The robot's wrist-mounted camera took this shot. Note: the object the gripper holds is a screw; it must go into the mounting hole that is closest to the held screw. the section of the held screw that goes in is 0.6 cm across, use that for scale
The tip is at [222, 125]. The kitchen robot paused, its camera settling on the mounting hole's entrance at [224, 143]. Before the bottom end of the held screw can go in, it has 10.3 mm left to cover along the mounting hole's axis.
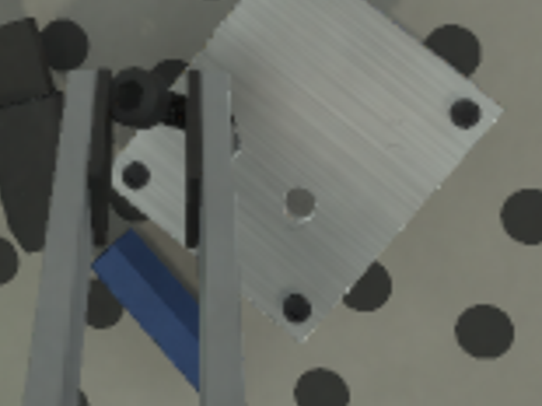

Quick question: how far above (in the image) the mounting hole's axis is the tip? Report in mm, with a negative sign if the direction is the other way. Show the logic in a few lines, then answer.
Tip at [222, 125], mounting hole at [224, 143]
Gap along the axis ≈ 10.3 mm
Pushed straight in, it lands at [228, 117]
Its miss has a component of 26.1 px toward the top of the picture
Scale that way ≈ 4.98 px/mm
Offset = 26.1 / 4.98 = 5.2 mm
Answer: +5.2
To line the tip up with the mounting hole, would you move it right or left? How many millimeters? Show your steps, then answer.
Tip at [222, 125], mounting hole at [224, 143]
Gap along the axis ≈ 10.3 mm
Pushed straight in, it lands at [228, 117]
Its miss has a component of 4.1 px right
Scale that way ≈ 4.99 px/mm
Offset = 4.1 / 4.99 = 0.8 mm
Answer: 0.8 mm left
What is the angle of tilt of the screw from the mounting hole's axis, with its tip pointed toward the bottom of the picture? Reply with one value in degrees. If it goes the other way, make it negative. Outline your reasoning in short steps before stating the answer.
Tip at [222, 125]
30 mm back along its center line: [139, 99]
If it were straight, that would be at [197, 156]
The difference has a component of 52.3 px toward the top of the picture
At about 6.36 px/mm, that's 52.3 / 6.36 = 8.2 mm
Its rear end leans asin(8.2 / 30) = 16° that way, so its tip points toward the bottom of the picture
Answer: +16
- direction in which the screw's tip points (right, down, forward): [0.48, 0.21, 0.85]
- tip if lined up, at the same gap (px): [217, 152]
